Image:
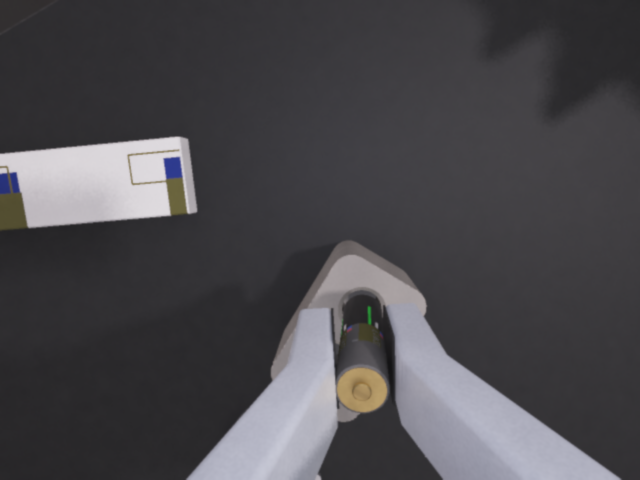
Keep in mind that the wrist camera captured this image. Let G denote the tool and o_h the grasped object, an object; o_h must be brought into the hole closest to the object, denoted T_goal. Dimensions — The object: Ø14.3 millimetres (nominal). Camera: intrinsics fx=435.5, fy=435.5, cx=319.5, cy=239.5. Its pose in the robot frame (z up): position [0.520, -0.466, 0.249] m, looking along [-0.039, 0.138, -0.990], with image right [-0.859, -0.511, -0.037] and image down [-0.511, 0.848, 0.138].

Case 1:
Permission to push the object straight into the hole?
No. Tilt the object's back end 5° to the right and 5° toward the viewer, pivoting on its tip. Move the object 1.0 mm away from the viewer. Then guide it straight in.
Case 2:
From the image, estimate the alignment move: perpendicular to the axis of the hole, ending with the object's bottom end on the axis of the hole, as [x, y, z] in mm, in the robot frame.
[-0.6, 0.8, 0.0]
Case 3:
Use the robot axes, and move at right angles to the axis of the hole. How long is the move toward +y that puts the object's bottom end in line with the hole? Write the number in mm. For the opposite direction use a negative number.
0.8
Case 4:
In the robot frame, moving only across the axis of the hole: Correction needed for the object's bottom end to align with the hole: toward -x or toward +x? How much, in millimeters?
-x, 0.6 mm
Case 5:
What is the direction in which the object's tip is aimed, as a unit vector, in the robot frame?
[0.00, -0.12, -0.99]
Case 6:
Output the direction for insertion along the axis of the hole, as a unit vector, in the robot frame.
[0.00, 0.00, -1.00]
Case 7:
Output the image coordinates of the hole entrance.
(362, 310)
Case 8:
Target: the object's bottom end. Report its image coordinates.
(362, 312)
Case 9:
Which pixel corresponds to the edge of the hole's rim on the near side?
(358, 291)
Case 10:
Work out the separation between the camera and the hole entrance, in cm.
16.9 cm
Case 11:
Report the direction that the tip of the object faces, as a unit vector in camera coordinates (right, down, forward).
[0.10, -0.24, 0.97]
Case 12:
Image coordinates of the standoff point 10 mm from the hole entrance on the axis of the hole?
(363, 318)
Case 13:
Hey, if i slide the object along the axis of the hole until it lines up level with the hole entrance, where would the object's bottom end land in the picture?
(361, 308)
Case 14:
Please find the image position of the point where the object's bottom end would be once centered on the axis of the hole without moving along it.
(362, 314)
